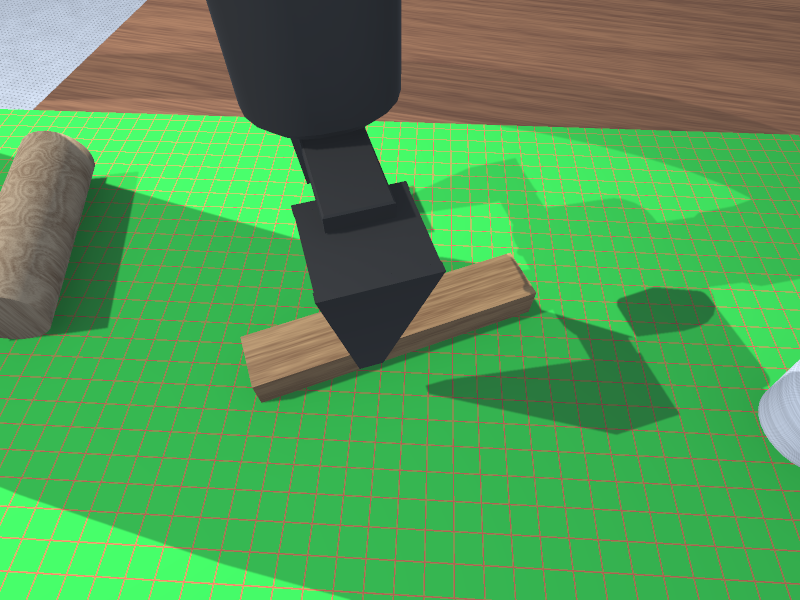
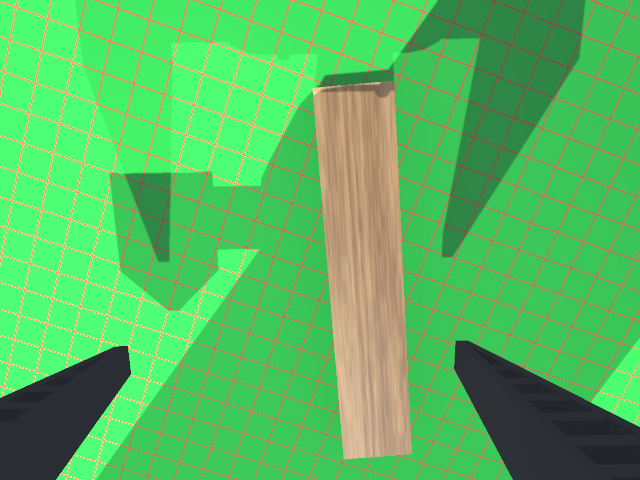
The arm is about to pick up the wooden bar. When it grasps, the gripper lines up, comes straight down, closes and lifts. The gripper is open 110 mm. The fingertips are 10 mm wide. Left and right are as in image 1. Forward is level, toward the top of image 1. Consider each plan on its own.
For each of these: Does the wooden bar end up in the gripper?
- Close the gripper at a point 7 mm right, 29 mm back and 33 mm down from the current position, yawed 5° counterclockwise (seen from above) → Yes.
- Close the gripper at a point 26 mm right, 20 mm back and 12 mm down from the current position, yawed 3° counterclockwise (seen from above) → No.
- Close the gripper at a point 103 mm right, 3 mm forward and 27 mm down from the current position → No.
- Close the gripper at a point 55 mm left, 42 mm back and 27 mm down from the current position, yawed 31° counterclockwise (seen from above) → No.
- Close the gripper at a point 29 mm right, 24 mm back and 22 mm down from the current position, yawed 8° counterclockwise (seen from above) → Yes.
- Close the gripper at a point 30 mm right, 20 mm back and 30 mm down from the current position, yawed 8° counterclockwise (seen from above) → Yes.
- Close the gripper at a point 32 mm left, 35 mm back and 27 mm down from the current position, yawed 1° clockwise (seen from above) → Yes.
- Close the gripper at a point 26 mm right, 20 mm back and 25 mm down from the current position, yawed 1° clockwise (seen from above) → Yes.
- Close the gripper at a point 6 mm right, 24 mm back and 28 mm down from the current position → Yes.
